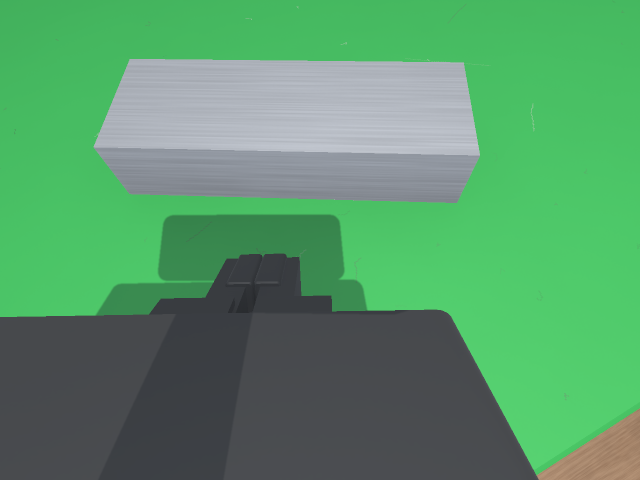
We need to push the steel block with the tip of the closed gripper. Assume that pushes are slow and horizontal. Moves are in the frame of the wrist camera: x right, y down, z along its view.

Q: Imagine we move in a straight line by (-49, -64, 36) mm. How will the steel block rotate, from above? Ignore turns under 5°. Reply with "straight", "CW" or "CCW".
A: CW

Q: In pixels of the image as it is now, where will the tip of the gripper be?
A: (168, 132)

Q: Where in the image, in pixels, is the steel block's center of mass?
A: (291, 130)

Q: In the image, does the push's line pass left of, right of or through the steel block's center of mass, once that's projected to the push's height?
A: Left of it
